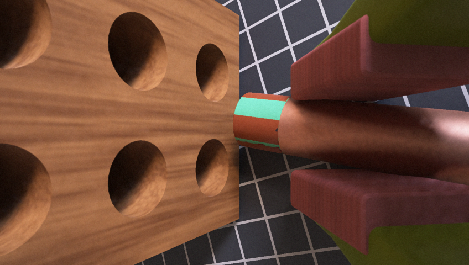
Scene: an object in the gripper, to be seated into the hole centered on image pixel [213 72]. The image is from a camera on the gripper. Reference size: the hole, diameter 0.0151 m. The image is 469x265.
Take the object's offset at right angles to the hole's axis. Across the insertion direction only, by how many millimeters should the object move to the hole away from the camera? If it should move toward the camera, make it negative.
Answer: -3.5 mm

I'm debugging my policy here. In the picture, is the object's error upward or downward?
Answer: Downward

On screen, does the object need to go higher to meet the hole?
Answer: Yes

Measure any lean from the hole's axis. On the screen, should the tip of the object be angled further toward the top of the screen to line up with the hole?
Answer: No

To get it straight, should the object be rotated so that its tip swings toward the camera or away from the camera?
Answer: Toward the camera

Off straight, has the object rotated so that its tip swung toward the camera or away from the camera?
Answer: Away from the camera

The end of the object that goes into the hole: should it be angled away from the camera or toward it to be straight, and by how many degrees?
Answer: Toward the camera, 2°
